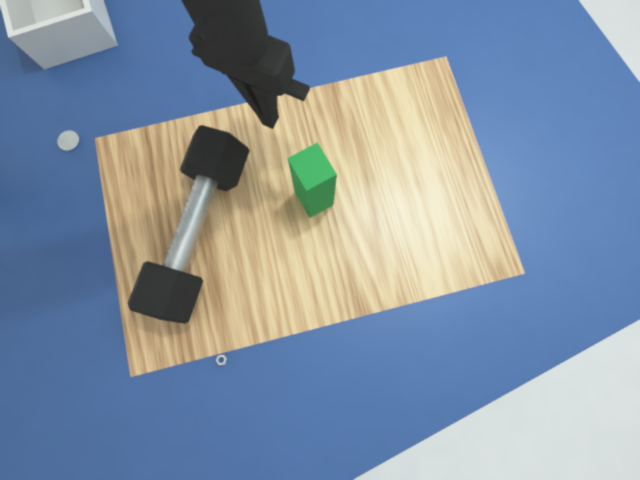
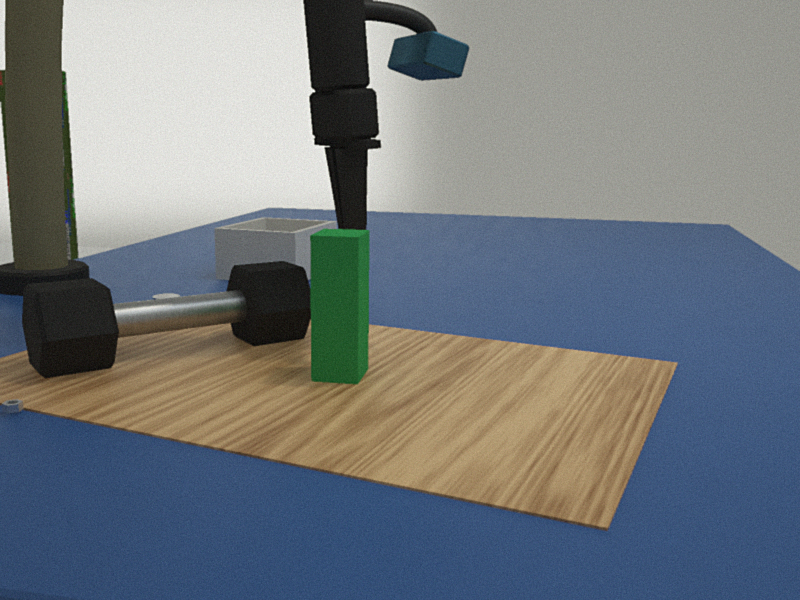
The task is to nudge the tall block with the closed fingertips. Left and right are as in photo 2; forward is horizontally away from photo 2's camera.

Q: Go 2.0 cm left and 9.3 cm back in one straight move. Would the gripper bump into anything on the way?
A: Yes
